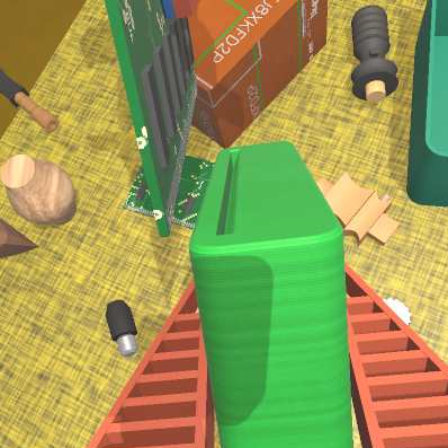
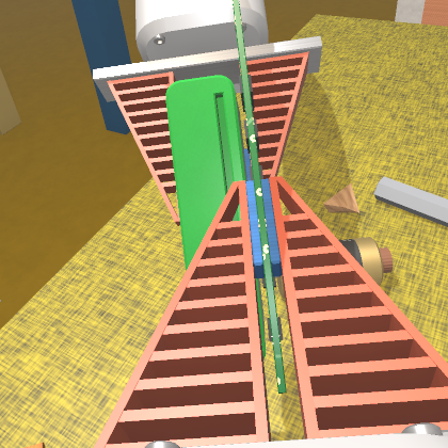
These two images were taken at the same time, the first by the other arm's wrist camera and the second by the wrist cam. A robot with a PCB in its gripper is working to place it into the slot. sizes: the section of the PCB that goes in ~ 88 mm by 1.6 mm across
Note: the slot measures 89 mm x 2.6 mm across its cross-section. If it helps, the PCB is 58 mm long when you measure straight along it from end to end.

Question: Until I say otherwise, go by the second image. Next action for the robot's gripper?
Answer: Swing the PCB's back end 13 deg down in the image, pivoting on its leading end. Shift the PCB 9.5 mm left and 1.7 mm down in the image. Then slide it straight in.
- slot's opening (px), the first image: [230, 177]
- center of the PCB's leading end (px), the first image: [184, 141]
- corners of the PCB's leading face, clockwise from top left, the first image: [192, 92], [197, 91], [170, 230], [161, 231]
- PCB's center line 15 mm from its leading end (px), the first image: [172, 75]
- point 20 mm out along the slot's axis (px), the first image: [219, 90]
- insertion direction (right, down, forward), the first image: [0.13, 0.92, 0.36]
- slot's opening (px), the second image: [233, 221]
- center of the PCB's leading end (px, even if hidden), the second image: [261, 218]
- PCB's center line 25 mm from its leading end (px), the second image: [259, 202]
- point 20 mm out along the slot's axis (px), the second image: [230, 225]
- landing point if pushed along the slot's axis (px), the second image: [261, 216]
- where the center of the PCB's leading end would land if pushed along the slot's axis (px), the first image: [190, 183]
